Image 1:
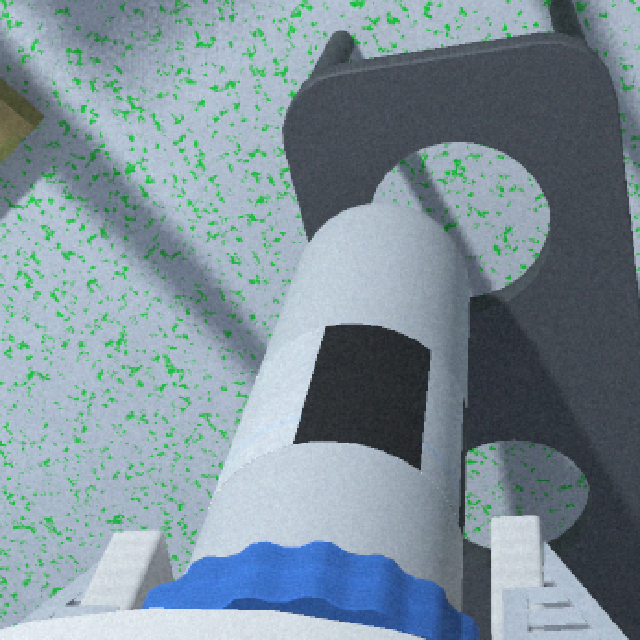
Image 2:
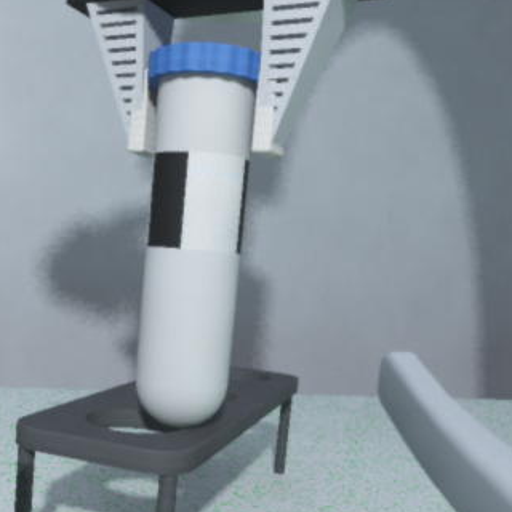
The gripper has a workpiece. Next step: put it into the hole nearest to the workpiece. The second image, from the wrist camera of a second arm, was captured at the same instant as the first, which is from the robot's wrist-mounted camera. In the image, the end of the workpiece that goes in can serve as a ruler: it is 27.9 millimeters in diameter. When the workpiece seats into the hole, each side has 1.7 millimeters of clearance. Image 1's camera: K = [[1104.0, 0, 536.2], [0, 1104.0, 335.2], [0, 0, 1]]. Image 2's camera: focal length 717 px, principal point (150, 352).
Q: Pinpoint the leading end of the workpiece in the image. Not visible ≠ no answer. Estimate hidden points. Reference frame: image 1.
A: (389, 255)
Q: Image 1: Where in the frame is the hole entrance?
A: (460, 230)
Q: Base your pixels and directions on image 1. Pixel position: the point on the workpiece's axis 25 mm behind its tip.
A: (377, 321)
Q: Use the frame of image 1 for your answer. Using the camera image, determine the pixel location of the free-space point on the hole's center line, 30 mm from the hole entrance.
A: (456, 309)
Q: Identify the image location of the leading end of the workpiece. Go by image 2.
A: (177, 424)
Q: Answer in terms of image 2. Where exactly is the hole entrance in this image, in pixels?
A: (136, 420)
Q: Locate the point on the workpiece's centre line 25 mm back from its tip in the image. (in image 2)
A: (184, 343)
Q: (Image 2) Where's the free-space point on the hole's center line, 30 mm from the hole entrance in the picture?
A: (143, 323)
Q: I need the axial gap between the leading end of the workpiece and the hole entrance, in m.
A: 0.0002
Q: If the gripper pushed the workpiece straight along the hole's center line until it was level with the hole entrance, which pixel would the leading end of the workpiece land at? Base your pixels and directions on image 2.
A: (177, 425)
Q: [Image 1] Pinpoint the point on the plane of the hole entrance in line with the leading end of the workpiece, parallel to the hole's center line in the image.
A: (389, 255)
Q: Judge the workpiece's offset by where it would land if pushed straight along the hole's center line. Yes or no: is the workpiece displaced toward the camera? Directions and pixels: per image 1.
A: No
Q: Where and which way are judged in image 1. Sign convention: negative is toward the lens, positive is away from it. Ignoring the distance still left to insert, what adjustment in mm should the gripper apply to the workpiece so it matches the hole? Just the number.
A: -6.1
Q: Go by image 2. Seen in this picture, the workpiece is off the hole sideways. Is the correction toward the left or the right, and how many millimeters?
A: Toward the left, 12.8 mm
